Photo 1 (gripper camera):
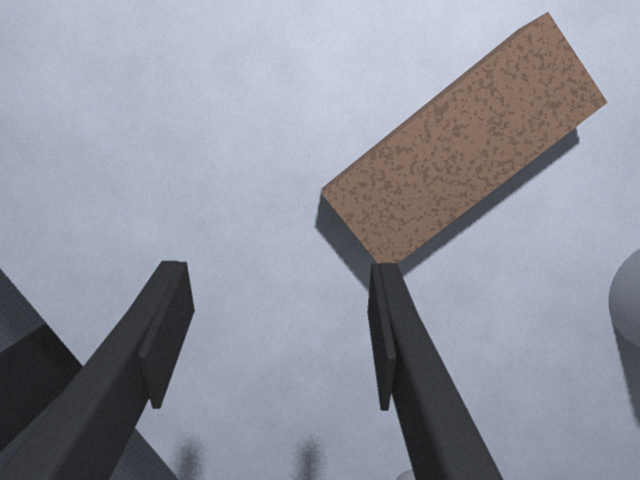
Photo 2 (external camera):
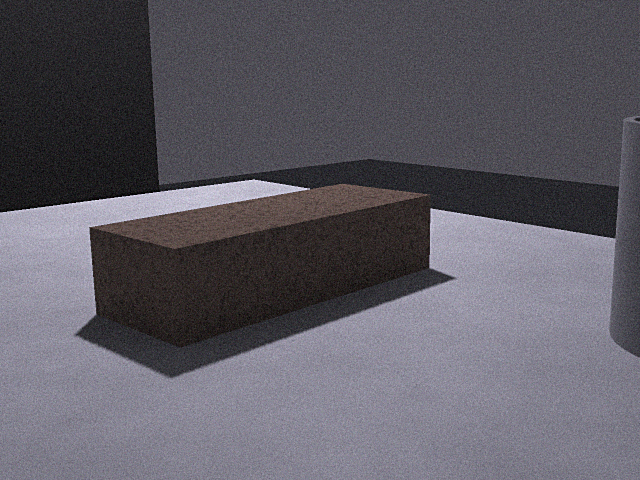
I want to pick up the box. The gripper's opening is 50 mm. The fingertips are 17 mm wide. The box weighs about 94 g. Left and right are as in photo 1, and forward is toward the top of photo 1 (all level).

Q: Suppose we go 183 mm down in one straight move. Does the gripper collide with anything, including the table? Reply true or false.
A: true
